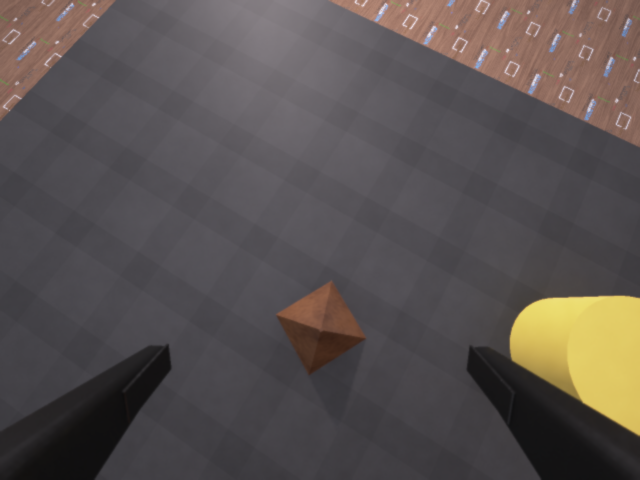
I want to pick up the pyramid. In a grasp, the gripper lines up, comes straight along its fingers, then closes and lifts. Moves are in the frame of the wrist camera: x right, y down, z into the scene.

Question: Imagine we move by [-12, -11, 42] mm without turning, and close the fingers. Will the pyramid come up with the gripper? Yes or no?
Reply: No

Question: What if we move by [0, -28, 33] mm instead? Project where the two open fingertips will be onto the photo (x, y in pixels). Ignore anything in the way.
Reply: [206, 269] and [432, 270]

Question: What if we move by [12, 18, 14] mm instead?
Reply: [218, 385] and [480, 386]

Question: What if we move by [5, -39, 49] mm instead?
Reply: [226, 245] and [429, 246]

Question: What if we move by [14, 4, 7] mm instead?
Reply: [216, 359] and [496, 361]

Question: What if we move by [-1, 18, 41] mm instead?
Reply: [211, 359] and [424, 360]

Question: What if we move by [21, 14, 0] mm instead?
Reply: [228, 396] and [525, 397]
